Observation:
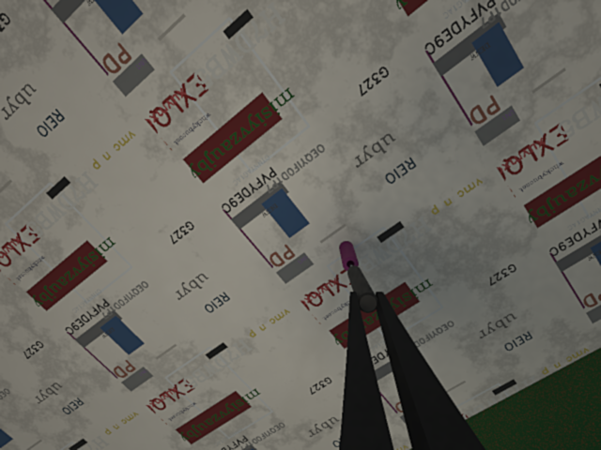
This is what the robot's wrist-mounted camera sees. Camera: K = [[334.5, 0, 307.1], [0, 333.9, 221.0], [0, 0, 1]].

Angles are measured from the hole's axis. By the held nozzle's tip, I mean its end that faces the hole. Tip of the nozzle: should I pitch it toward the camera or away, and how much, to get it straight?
Toward, 14°
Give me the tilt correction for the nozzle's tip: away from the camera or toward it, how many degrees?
Toward the camera, 14°
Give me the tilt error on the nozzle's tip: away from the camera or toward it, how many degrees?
Away from the camera, 14°
